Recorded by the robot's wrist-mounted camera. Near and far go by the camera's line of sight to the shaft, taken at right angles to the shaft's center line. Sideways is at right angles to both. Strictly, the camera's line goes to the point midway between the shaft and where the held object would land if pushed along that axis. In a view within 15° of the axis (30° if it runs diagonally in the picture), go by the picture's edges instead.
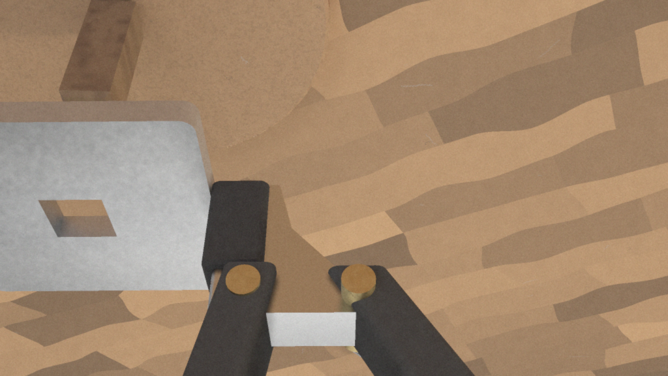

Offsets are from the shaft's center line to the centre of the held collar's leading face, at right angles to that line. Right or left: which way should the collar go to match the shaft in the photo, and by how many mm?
Left, 3.3 mm
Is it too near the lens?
Yes
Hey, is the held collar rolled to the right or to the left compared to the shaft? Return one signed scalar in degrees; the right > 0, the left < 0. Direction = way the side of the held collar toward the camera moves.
-3
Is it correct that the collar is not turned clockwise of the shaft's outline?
Yes
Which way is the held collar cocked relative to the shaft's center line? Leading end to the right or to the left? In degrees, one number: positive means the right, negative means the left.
0
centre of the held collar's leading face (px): (84, 197)
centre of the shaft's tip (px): (88, 112)
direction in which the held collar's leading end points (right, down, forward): [0.00, -0.77, 0.63]
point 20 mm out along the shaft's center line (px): (62, 197)
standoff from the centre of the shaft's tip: 23.1 mm
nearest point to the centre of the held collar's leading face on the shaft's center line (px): (57, 212)
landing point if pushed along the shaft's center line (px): (113, 96)
